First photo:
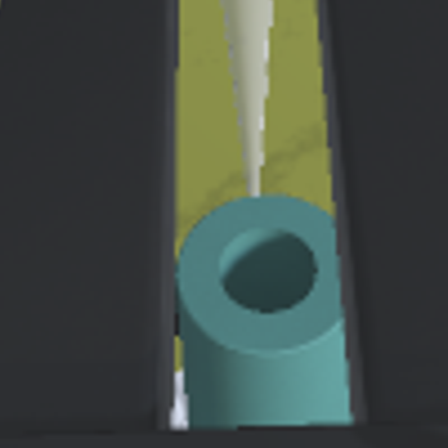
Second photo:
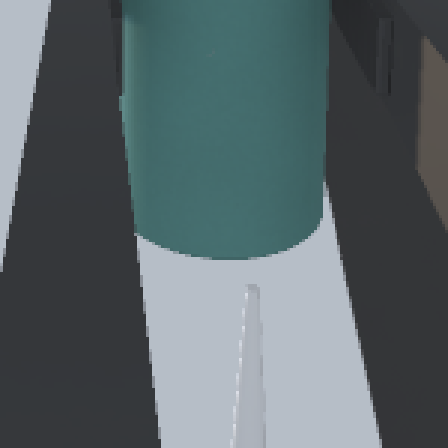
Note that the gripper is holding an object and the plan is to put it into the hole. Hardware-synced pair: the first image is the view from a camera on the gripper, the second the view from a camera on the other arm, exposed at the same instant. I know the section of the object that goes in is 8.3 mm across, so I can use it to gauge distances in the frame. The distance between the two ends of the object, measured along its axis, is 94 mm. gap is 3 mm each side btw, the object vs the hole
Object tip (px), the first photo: (253, 193)
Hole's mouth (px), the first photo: (267, 269)
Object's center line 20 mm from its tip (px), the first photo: (250, 98)
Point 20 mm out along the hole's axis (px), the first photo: (265, 179)
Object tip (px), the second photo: (252, 287)
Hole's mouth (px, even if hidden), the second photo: (216, 201)
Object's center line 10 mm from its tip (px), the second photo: (251, 357)
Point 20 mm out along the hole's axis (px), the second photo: (213, 342)
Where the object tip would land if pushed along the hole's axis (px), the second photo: (254, 207)
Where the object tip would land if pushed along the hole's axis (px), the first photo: (255, 242)
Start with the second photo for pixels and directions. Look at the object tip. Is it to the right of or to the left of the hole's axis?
Right
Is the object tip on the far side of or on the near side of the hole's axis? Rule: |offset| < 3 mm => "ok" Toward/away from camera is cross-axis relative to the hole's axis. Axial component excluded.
ok
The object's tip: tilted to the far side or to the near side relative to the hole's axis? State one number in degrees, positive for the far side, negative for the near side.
0
